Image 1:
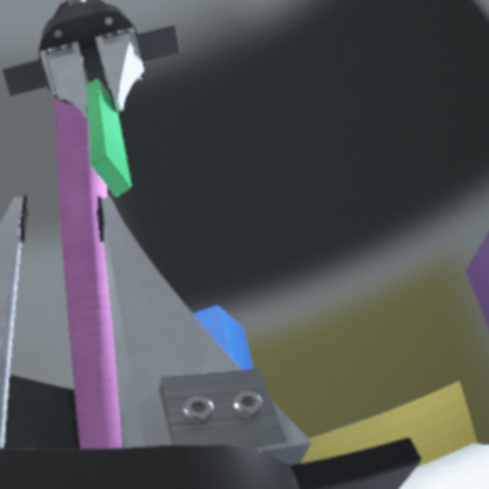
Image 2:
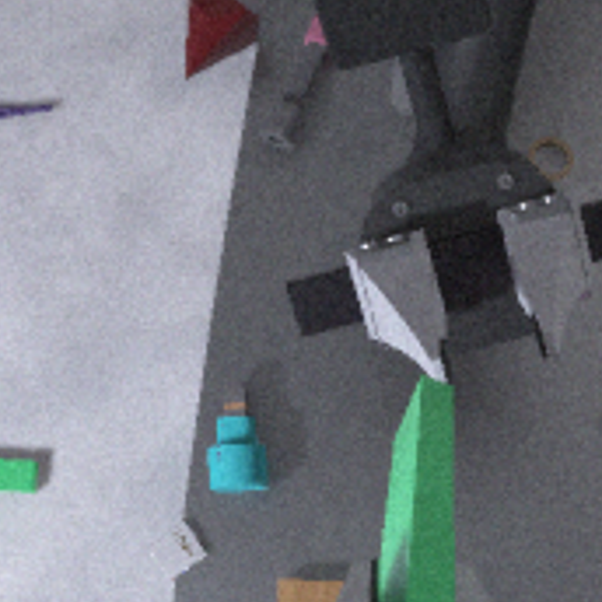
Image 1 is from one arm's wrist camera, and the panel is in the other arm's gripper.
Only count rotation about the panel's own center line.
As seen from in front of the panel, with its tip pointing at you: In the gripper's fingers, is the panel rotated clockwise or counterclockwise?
Counterclockwise
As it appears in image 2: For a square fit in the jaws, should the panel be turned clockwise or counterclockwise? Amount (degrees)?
Counterclockwise, 22°
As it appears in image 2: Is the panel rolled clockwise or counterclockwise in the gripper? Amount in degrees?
Clockwise, 22°
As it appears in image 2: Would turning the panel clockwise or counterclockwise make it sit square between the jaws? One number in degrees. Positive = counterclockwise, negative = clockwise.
22
